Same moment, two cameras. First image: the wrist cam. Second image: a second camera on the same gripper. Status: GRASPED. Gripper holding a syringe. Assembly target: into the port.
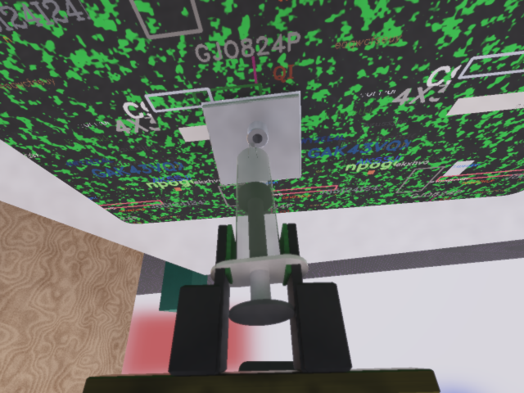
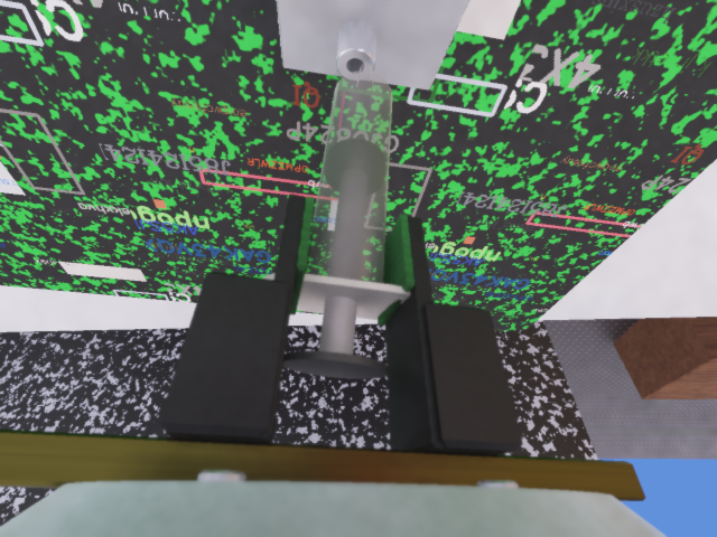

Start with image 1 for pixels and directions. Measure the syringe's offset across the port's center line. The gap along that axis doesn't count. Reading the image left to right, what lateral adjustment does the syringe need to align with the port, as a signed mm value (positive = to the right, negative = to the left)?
+3.1 mm

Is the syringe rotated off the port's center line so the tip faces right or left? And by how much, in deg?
left, 4 deg

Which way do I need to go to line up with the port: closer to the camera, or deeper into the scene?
Closer to the camera.

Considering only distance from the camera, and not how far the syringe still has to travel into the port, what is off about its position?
It is too far from the camera

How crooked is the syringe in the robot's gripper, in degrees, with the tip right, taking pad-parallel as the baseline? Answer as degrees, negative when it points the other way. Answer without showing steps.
-2

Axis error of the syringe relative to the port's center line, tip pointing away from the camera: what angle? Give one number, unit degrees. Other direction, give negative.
-10
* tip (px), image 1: (252, 145)
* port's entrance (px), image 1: (257, 138)
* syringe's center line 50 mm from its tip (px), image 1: (255, 208)
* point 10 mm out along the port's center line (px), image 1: (257, 145)
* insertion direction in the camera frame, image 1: [0.01, -0.59, 0.81]
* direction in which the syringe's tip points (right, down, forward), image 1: [-0.05, -0.73, 0.69]
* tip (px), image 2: (366, 68)
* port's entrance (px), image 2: (355, 66)
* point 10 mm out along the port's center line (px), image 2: (353, 90)
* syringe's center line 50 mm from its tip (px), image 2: (353, 187)
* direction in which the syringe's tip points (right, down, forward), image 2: [0.09, -0.90, 0.43]
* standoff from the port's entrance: 3.3 mm
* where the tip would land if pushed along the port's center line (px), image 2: (366, 61)
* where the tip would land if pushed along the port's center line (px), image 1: (252, 143)

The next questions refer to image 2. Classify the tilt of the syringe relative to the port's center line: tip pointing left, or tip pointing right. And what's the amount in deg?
right, 1 deg

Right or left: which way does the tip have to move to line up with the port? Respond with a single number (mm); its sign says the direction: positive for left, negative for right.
3.8

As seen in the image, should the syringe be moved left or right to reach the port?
Left
